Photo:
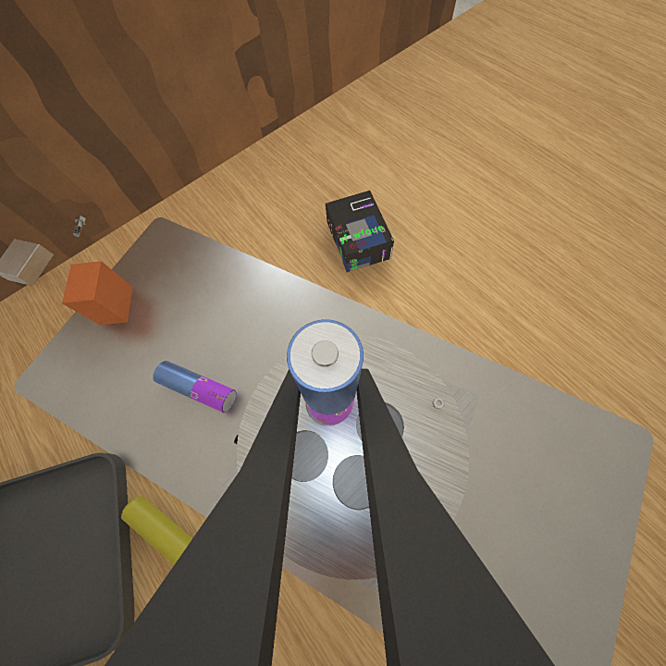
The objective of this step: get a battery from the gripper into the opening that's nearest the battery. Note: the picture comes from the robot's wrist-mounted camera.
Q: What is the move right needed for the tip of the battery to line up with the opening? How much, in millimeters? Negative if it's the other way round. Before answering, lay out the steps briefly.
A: Bottom at [330, 401], opening at [328, 402]
Gap along the axis ≈ 2.7 mm
Pushed straight in, it lands at [331, 402]
Its miss has a component of 2.5 px right
Scale that way ≈ 2.13 px/mm
Offset = 2.5 / 2.13 = 1.2 mm
Answer: -1.2
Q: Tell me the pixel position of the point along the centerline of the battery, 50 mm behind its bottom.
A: [327, 373]
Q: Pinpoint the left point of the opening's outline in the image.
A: [305, 402]
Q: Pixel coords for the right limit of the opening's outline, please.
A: [351, 402]
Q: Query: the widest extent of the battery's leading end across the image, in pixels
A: 46 px
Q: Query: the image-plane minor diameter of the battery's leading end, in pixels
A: 45 px
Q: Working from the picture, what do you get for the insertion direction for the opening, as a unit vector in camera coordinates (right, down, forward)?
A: [0.06, 0.37, 0.93]
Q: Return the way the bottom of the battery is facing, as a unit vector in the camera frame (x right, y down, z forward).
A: [0.02, 0.37, 0.93]
